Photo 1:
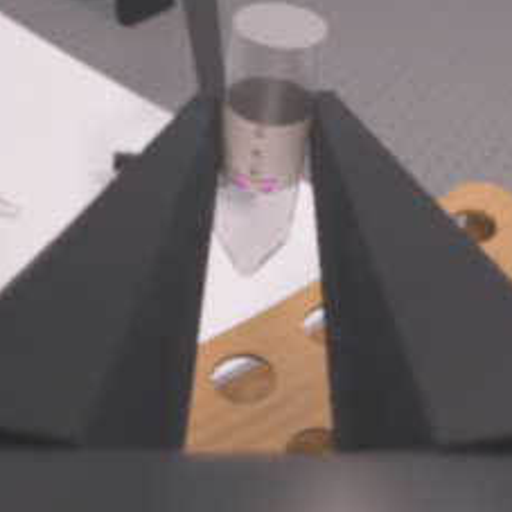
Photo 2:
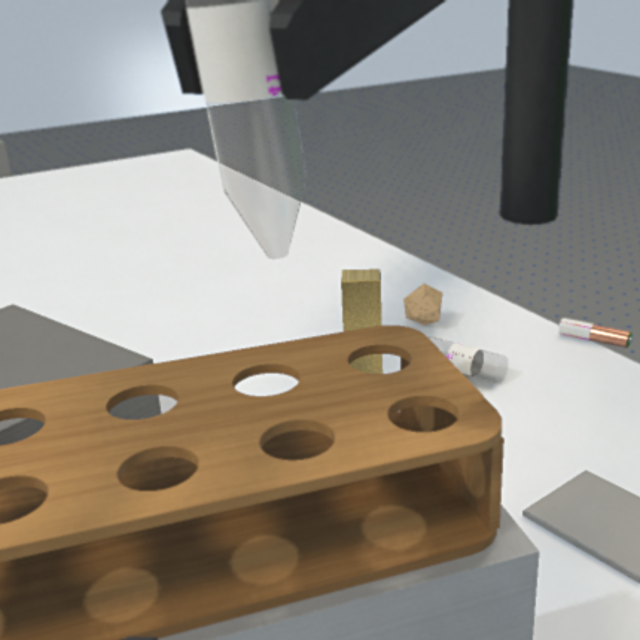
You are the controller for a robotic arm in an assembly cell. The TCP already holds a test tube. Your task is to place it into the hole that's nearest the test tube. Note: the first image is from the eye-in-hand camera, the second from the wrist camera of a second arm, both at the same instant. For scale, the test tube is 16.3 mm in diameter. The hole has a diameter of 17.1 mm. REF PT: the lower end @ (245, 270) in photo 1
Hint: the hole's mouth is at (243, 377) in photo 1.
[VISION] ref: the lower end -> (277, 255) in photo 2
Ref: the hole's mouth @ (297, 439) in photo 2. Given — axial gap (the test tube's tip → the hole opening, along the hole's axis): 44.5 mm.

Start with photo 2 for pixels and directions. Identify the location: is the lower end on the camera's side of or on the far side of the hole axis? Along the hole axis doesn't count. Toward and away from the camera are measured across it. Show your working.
Photo 2: lower end at (277, 255), hole at (297, 439)
Photo 1: lower end at (245, 270), hole at (243, 377)
Let g be the gap along the axis, d the offset away from photo 2's camera, and s the offset to the right in photo 2
s ≈ -1.2 mm
In photo 2 it looks 37.1 mm out along the axis: 0.85 g + 0.53 d = 37.1
In photo 1 it looks 24.9 mm out along the axis: 0.53 g - 0.78 d - 0.32 s = 24.9
Solving: g = 44.4 mm, d = -1.2 mm
Answer: Camera's side

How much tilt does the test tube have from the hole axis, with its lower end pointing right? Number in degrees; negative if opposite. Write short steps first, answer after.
Lower end at (277, 255)
30 mm back along its center line: (251, 104)
If it were straight, that would be at (266, 104)
The difference has a component of 15.1 px left
At about 5.41 px/mm, that's 15.1 / 5.41 = 2.8 mm
Its upper end leans asin(2.8 / 30) = 5° that way, so its lower end points right
Answer: 5

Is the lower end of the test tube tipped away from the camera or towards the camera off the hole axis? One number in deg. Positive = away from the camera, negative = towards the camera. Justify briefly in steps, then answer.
Lower end at (277, 255)
30 mm back along its center line: (251, 104)
If it were straight, that would be at (266, 104)
The difference has a component of 1.2 px away from the camera
At about 1.03 px/mm, that's 1.2 / 1.03 = 1.2 mm
Its upper end leans asin(1.2 / 30) = 2° that way, so its lower end points towards the camera
Answer: -2
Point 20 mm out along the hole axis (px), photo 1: (243, 337)
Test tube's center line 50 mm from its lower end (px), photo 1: (271, 90)
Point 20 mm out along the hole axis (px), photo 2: (291, 360)
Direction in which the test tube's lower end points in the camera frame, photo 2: [0.11, 0.90, 0.43]
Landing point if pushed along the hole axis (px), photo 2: (292, 442)
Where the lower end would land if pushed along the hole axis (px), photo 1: (246, 373)
